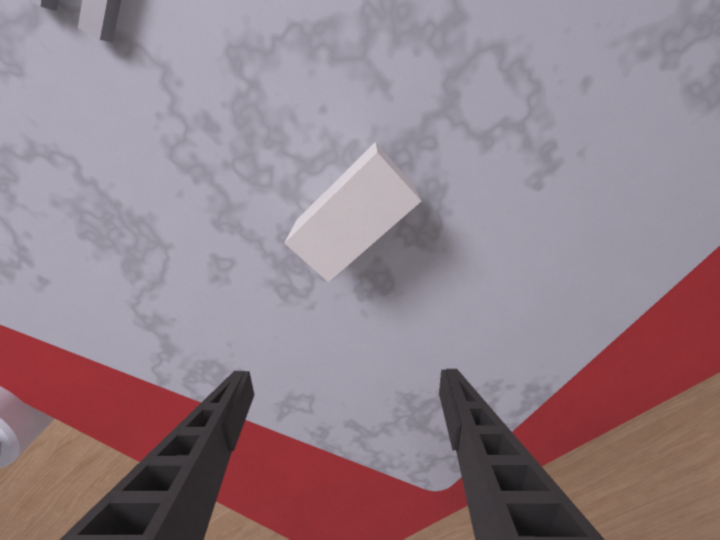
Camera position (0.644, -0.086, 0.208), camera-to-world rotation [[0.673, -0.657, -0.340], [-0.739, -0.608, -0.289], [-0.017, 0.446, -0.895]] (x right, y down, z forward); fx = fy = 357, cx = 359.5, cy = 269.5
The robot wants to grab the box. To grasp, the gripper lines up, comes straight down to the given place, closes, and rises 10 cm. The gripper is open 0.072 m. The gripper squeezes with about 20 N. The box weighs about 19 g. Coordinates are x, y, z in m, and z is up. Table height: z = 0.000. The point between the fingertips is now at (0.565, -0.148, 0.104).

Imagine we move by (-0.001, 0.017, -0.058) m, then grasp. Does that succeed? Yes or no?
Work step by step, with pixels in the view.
Open fingertips: (255, 285) and (394, 283)
Their height above the table: 0.046 m
Way in: clear.
Between the pads: nothing. They close 0.008 m short of it.
Answer: No
